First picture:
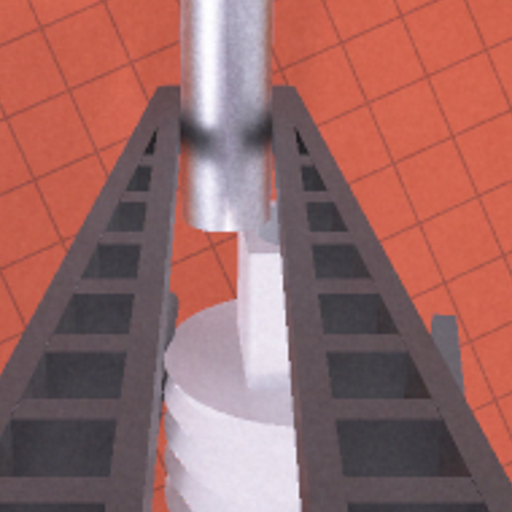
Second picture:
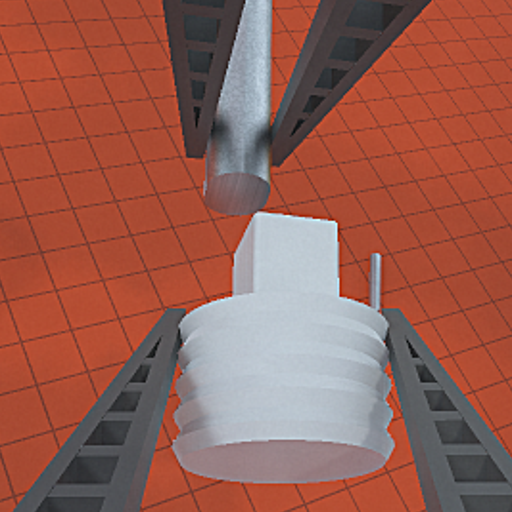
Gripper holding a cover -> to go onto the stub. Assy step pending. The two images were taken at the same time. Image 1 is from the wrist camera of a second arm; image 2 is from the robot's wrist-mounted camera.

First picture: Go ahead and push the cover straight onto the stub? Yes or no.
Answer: No. Turn the cover 4 deg anticlockwise, as seen from its tail end. Move the cover 11.9 mm to the left and 8.9 mm toward the viewer. Then guide it straight on.
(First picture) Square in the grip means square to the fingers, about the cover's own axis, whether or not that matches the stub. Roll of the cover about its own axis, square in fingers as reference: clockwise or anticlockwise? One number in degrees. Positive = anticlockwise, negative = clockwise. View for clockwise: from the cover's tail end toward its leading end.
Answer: -15
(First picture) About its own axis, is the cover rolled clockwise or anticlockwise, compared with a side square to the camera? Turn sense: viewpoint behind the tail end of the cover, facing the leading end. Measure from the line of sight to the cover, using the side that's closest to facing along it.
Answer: clockwise
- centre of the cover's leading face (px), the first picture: (299, 225)
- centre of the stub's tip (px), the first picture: (226, 209)
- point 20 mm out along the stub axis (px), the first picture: (226, 326)
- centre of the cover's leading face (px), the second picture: (283, 239)
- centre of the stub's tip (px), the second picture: (237, 195)
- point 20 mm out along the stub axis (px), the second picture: (234, 276)
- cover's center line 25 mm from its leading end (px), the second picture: (283, 341)
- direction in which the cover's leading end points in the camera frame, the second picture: [-0.01, -0.92, 0.40]
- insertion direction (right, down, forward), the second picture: [-0.01, -0.92, 0.40]
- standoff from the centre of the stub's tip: 5.8 mm
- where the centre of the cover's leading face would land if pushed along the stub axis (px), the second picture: (283, 217)
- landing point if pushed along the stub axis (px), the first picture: (299, 192)
